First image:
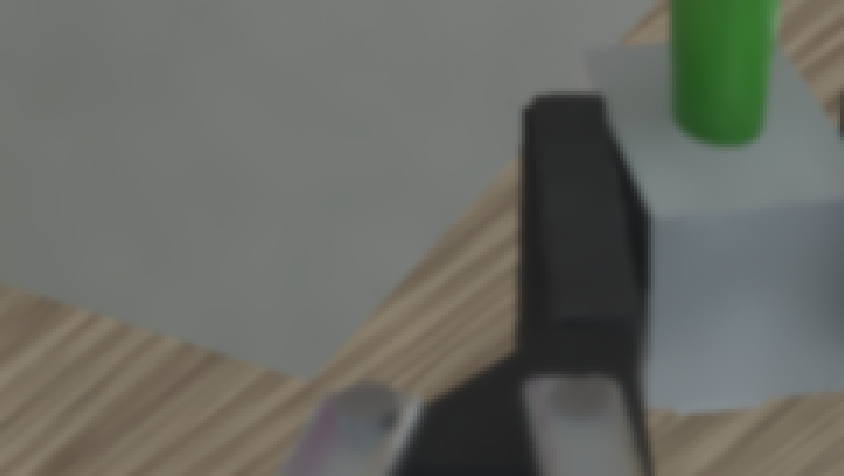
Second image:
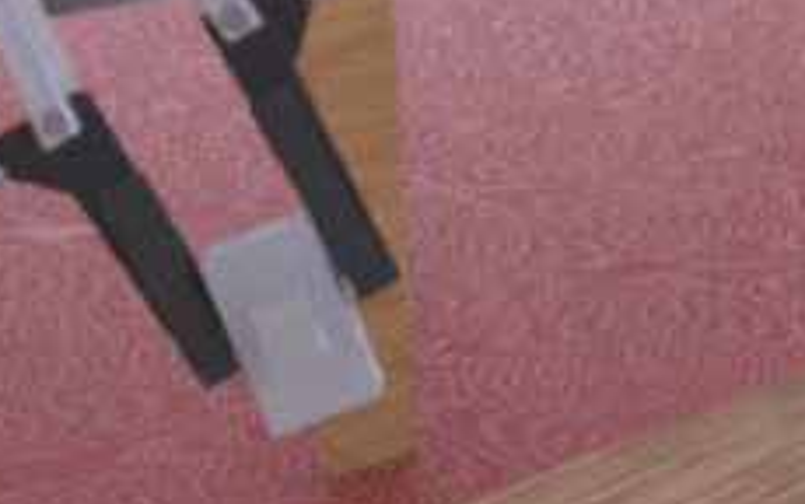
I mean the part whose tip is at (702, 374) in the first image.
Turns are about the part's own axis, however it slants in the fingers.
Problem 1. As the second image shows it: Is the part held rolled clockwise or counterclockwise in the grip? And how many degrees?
Clockwise, 8 deg

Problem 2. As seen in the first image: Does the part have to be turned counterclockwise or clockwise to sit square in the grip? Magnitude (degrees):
Clockwise, 8 deg
